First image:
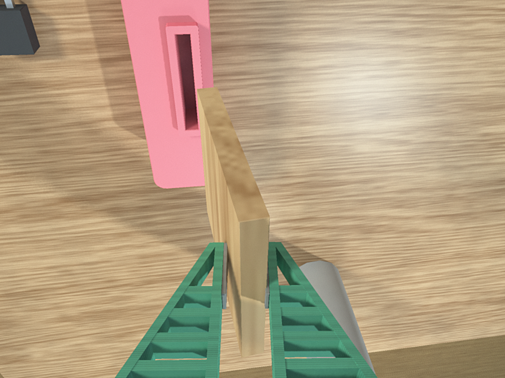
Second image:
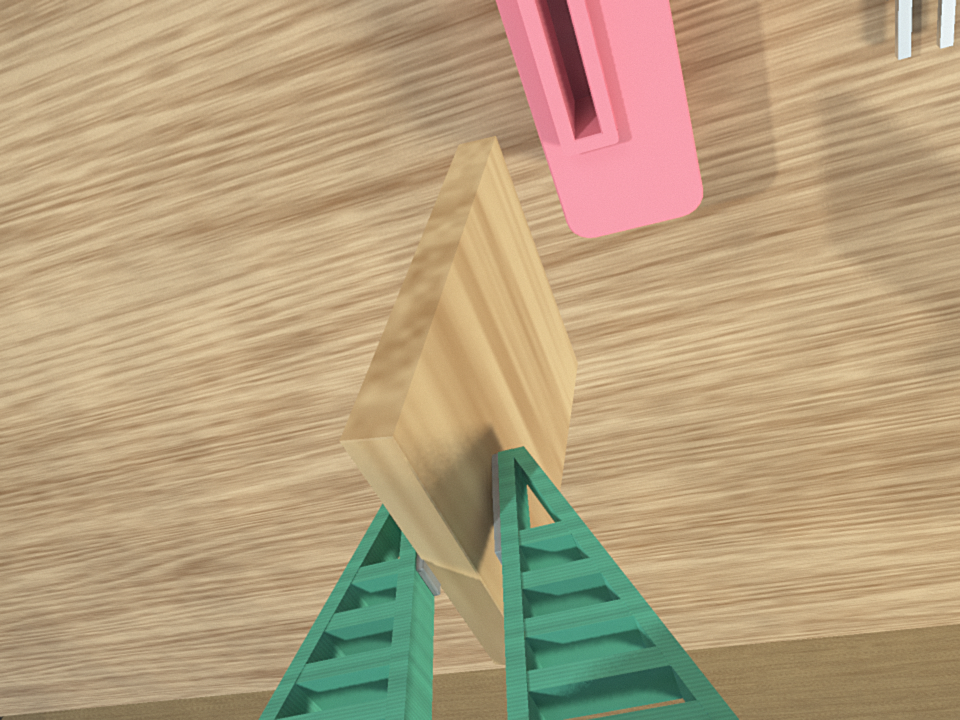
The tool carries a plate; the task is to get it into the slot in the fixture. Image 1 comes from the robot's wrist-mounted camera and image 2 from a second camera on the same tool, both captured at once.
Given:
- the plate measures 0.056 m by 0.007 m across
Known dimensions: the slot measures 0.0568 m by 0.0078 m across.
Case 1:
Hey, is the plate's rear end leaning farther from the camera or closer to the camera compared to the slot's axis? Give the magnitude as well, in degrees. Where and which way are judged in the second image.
2.7° farther
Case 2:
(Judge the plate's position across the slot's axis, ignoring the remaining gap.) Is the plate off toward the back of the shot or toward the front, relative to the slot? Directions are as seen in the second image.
Toward the back
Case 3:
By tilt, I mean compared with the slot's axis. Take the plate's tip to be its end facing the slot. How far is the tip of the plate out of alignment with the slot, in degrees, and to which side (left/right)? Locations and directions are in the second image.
5.9 degrees, right
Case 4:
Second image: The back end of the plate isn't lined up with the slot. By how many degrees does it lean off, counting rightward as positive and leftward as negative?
-5.9°
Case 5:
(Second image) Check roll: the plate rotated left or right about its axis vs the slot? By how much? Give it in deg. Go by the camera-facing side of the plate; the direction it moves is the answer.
0.0°
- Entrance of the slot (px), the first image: (187, 86)
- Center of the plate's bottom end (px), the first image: (211, 155)
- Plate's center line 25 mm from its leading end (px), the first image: (223, 195)
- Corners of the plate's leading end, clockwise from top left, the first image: (196, 88), (216, 86), (223, 208), (207, 210)
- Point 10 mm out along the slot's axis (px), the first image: (187, 94)
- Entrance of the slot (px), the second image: (561, 41)
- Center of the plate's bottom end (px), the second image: (524, 264)
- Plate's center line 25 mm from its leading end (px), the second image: (504, 352)
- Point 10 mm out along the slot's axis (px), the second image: (561, 56)
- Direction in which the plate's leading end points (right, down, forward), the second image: [0.18, -0.70, 0.69]
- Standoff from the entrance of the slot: 8.43 cm
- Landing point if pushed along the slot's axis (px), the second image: (537, 87)
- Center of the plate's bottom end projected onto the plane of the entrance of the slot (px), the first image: (204, 68)
